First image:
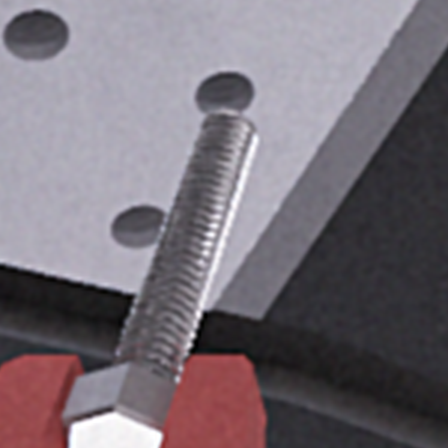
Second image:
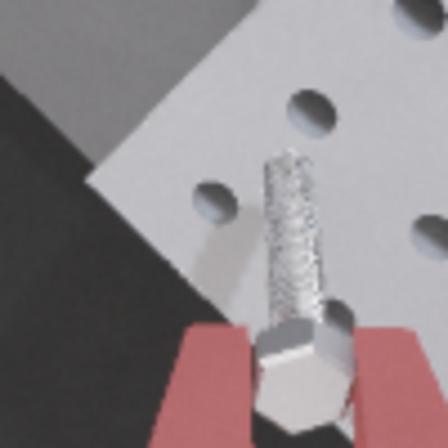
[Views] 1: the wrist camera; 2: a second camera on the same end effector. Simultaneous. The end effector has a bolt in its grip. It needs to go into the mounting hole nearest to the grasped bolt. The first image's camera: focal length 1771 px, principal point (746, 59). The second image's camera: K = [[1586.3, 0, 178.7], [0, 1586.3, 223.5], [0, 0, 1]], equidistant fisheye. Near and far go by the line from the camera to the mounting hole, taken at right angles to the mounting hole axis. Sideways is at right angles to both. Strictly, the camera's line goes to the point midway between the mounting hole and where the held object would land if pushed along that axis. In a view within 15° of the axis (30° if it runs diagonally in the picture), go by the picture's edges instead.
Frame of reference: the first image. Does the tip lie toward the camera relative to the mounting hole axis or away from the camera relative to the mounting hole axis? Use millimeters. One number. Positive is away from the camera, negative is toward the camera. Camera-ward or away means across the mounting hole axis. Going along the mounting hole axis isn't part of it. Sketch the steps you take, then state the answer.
The first image: tip at (229, 129), mounting hole at (225, 95)
The second image: tip at (287, 171), mounting hole at (311, 114)
Let g be the gap along the axis, d the offset away from the first image's camera, and s the offset to the right in the first image
s ≈ -0.4 mm
In the first image it looks 3.0 mm out along the axis: 0.61 g + 0.79 d = 3.0
In the second image it looks 5.7 mm out along the axis: 0.54 g - 0.7 d + 0.46 s = 5.7
Solving: g = 7.9 mm, d = -2.3 mm
Answer: -2.3

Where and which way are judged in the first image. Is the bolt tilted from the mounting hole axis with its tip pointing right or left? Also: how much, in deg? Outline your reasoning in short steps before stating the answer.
Tip at (229, 129)
30 mm back along its center line: (135, 398)
If it were straight, that would be at (299, 374)
The difference has a component of 165.3 px left
At about 14.34 px/mm, that's 165.3 / 14.34 = 11.5 mm
Its back end leans asin(11.5 / 30) = 23° that way, so its tip points right
Answer: right, 23 degrees
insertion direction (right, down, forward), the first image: [-0.38, -0.58, 0.72]
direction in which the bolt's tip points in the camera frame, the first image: [0.00, -0.63, 0.78]
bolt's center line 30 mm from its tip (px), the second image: (300, 357)
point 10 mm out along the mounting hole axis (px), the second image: (275, 158)
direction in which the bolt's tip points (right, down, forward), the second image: [0.02, -0.52, 0.85]
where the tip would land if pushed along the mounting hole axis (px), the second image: (315, 135)
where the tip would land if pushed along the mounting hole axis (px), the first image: (214, 76)
